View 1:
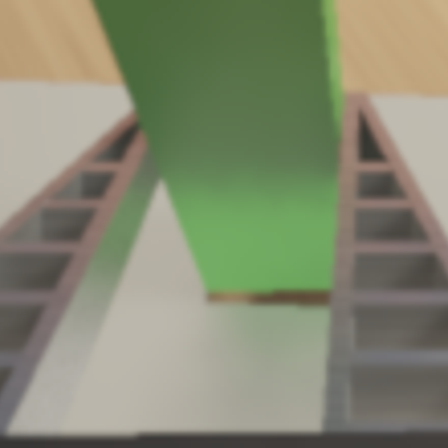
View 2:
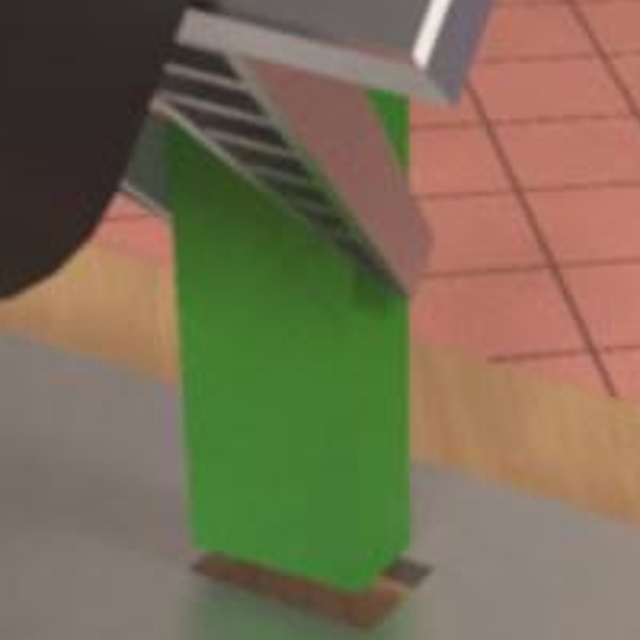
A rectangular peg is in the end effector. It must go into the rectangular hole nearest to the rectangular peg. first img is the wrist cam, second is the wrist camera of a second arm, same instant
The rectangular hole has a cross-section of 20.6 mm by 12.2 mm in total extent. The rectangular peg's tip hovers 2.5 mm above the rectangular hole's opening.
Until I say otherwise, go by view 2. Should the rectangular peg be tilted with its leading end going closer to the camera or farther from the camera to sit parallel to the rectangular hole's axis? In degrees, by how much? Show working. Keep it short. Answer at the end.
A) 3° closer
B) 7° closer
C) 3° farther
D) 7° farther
If it were straight, the rectangular peg would be seen about 56° from end-on
It's seen about 59° from end-on
Its back end leans 59 - 56 = 3° farther from the camera, so its leading end points closer to the camera
=> C

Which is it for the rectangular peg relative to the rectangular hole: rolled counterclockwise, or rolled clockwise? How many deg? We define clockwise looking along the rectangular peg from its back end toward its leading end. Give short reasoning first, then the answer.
Across its leading end, its midline runs from [220, 521] to [385, 569]
Matched to the rectangular hole, that would run from [222, 519] to [382, 571]
So it's rolled about 3° counterclockwise
=> Counterclockwise, 3°
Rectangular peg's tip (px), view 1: [281, 249]
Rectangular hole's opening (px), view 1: [290, 256]
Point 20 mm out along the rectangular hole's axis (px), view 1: [277, 204]
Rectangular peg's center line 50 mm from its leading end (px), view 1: [238, 59]
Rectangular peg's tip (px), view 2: [301, 544]
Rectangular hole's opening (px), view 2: [312, 569]
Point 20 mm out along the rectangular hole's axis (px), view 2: [300, 391]
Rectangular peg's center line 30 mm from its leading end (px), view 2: [292, 259]
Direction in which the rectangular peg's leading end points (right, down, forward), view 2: [-0.08, 0.83, 0.54]
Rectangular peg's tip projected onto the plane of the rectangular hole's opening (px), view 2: [303, 566]
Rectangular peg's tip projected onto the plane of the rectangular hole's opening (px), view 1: [282, 255]
